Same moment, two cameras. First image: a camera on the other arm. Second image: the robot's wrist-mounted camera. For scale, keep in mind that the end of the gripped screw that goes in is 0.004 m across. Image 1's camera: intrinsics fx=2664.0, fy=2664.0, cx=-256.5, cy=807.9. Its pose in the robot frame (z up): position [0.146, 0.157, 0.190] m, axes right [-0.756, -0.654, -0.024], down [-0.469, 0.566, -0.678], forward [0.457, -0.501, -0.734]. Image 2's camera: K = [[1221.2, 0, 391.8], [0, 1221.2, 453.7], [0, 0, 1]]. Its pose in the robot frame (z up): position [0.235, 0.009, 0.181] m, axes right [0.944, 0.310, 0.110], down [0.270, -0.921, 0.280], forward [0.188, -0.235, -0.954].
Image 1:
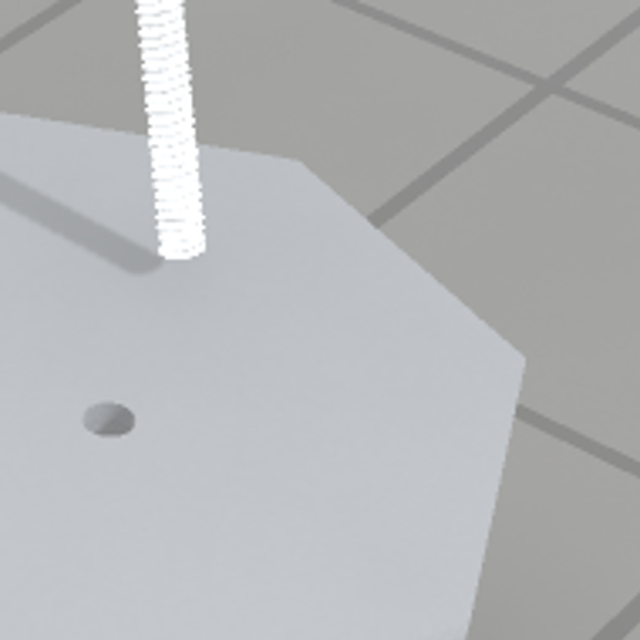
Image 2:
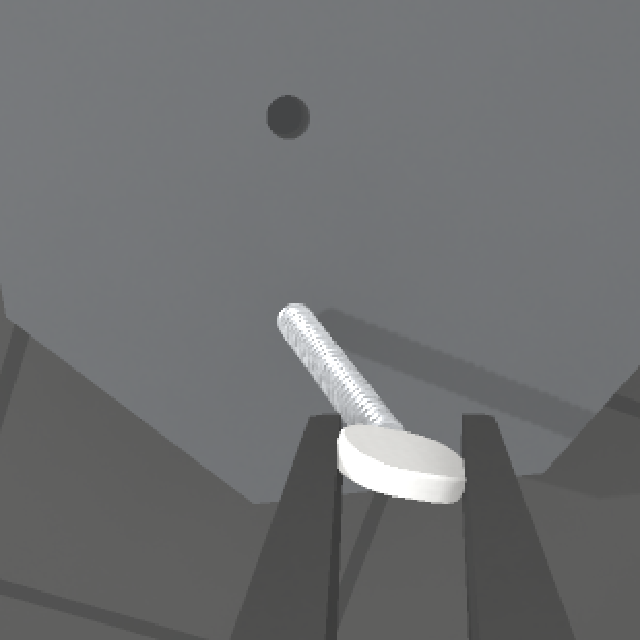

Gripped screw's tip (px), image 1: (182, 251)
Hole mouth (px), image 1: (108, 419)
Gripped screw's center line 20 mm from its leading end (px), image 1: (161, 19)
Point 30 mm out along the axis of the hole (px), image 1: (139, 103)
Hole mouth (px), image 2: (288, 117)
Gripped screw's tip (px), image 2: (293, 319)
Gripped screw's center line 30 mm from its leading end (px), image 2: (394, 452)
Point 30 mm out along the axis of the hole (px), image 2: (299, 123)
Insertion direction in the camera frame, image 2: [-0.11, -0.28, 0.95]
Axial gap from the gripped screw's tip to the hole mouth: 3.0 mm
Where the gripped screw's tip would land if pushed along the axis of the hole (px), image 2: (292, 314)
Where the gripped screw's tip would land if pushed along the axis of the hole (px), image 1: (179, 279)

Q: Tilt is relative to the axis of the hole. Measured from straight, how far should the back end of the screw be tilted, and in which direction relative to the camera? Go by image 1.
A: 17°, toward the camera

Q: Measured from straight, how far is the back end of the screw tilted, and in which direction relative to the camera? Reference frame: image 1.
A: 17°, away from the camera

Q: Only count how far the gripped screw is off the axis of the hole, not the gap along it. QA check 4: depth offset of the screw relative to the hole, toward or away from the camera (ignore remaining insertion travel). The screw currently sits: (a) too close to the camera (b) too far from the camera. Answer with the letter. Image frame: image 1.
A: b

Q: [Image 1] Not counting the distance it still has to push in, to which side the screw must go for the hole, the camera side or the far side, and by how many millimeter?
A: To the camera side, 20.1 mm.

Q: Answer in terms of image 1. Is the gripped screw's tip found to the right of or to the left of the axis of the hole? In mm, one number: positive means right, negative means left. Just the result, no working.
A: 4.7

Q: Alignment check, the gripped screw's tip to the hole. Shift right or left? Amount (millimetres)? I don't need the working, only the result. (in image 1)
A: Left, 4.7 mm

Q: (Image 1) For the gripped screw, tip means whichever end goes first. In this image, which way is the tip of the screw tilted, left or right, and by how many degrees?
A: Right, 11 degrees

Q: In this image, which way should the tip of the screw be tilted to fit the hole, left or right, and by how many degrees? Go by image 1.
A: Left, 11 degrees
